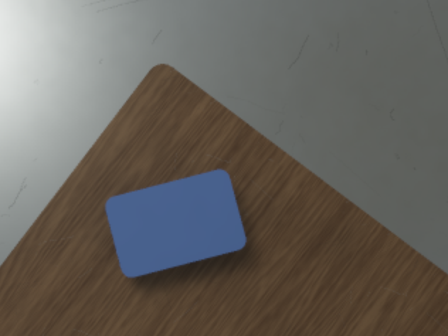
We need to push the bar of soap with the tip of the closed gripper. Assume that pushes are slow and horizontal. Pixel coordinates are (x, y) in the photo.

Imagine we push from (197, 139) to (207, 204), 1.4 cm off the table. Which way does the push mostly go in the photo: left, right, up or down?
down

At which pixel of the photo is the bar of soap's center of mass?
(173, 223)

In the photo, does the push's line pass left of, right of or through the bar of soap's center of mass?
Right of it

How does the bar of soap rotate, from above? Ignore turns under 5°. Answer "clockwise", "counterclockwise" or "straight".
clockwise
